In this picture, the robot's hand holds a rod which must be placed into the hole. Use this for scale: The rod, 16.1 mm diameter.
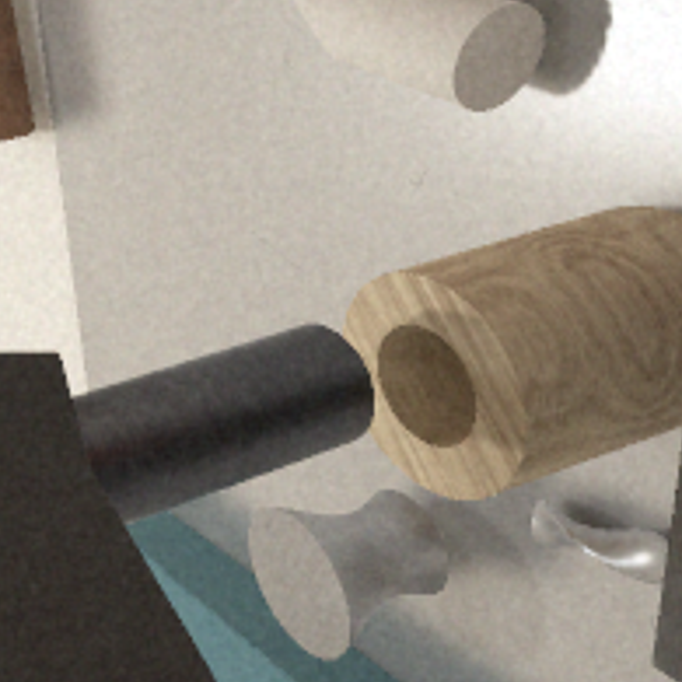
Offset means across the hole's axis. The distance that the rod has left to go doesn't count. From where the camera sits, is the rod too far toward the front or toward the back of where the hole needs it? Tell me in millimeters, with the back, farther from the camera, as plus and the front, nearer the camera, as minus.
+2 mm
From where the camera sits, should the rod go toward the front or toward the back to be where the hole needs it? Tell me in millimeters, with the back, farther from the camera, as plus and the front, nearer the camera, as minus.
-2 mm
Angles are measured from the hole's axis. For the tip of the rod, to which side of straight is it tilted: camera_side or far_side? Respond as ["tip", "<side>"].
["tip", "far_side"]
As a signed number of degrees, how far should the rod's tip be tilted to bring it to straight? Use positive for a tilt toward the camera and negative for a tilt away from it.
+6°
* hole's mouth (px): [423, 385]
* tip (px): [332, 380]
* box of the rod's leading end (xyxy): [294, 330, 374, 430]
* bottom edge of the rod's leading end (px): [354, 429]
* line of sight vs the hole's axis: 52°
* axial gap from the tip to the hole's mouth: 11 mm
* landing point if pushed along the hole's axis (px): [400, 359]
